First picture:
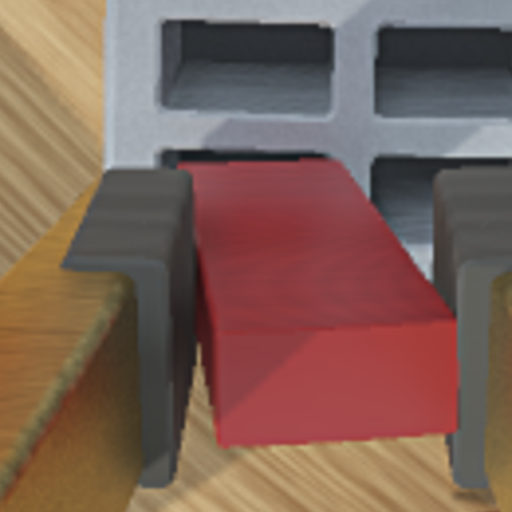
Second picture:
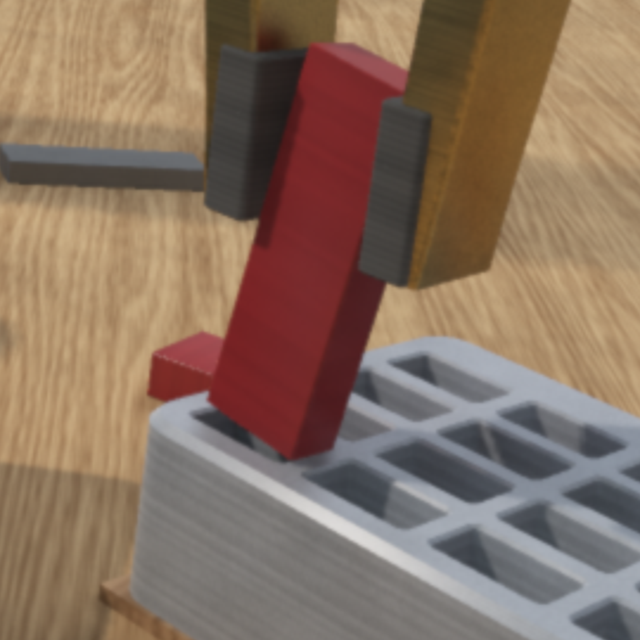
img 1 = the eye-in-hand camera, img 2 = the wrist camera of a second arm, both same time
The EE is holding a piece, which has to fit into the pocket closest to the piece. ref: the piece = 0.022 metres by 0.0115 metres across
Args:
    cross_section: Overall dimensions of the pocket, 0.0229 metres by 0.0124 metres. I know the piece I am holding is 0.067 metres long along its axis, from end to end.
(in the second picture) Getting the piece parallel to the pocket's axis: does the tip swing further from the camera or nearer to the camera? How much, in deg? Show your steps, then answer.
If it were straight, the piece would be seen about 67° from end-on
It's seen about 64° from end-on
Its rear end leans 67 - 64 = 3° nearer to the camera, so its tip points further from the camera
So: 3° nearer
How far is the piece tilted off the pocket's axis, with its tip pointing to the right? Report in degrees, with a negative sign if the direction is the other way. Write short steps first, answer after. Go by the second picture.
Tip at (269, 425)
50 mm back along its center line: (349, 165)
If it were straight, that would be at (308, 152)
The difference has a component of 42.3 px to the right
At about 6.04 px/mm, that's 42.3 / 6.04 = 7.0 mm
Its rear end leans asin(7.0 / 50) = 8° that way, so its tip points to the left
So: -8
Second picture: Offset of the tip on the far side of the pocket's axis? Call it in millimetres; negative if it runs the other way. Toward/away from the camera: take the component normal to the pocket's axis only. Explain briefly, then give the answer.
The second picture: tip at (269, 425), pocket at (259, 430)
The first picture: tip at (260, 202), pocket at (243, 197)
Let g be the gap along the axis, d the offset away from the second picture's camera, and s the offset to the right in the second picture
s ≈ 1.7 mm
In the second picture it looks 1.1 mm out along the axis: 0.92 g + 0.4 d = 1.1
In the first picture it looks 2.3 mm across the axis (right is positive): -0.76 d + 0.65 s = 2.3
Solving: g = 1.9 mm, d = -1.6 mm
So: -1.6
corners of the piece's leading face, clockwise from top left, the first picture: (176, 163), (342, 158), (342, 240), (178, 245)
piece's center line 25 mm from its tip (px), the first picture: (282, 255)
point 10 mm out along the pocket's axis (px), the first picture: (240, 220)
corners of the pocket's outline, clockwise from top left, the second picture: (189, 413), (239, 400), (329, 447), (279, 462)
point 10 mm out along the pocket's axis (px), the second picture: (266, 378)
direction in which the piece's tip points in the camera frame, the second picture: [-0.29, 0.88, 0.37]
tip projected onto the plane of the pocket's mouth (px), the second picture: (267, 435)
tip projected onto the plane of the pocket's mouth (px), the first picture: (261, 198)
